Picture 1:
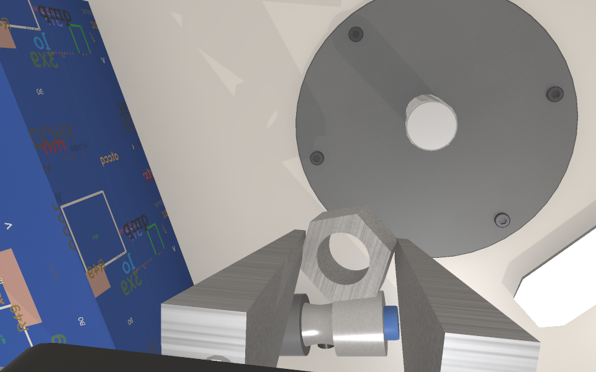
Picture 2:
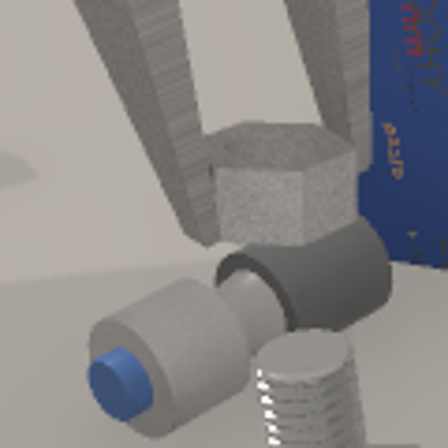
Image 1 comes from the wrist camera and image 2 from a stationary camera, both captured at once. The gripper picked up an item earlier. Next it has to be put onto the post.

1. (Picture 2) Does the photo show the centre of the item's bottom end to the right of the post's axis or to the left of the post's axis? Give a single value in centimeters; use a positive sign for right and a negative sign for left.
-0.11

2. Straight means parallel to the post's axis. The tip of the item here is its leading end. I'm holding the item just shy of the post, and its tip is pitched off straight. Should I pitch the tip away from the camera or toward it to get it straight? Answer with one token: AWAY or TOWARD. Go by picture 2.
AWAY

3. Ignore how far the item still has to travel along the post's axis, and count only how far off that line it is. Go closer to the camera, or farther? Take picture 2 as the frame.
Closer.

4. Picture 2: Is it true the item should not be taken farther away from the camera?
Yes

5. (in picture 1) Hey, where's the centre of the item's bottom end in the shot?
(353, 246)

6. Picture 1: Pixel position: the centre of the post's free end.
(431, 126)

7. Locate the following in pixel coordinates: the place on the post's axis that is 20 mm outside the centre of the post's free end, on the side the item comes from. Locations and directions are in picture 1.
(434, 132)

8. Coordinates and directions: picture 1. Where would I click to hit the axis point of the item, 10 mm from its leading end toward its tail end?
(345, 255)

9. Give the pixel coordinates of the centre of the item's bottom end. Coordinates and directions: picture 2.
(273, 218)

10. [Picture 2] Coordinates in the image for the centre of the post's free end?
(302, 352)

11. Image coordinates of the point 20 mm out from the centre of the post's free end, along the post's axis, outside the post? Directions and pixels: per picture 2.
(283, 238)

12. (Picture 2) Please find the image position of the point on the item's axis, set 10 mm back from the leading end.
(272, 165)

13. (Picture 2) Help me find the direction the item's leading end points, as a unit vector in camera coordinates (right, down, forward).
[-0.02, 0.93, 0.38]

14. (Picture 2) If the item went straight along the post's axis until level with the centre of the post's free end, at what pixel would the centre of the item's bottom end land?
(276, 233)

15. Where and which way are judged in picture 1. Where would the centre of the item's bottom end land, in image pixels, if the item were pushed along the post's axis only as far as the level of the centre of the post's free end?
(354, 243)

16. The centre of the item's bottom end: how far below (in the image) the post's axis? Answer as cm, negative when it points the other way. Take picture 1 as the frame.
3.88

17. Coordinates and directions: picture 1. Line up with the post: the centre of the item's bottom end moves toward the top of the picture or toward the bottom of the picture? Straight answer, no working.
Up
